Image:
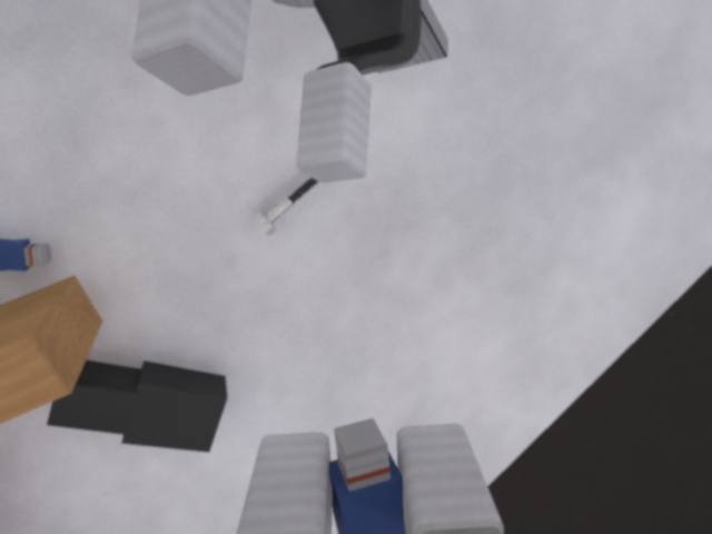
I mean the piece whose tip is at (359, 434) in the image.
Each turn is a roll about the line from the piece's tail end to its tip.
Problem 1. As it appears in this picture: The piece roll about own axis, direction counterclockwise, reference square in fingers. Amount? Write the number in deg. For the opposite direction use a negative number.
15

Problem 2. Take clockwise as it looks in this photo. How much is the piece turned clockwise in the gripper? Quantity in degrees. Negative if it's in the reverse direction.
-15

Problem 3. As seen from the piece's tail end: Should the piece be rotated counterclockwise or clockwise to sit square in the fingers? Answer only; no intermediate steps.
Counterclockwise
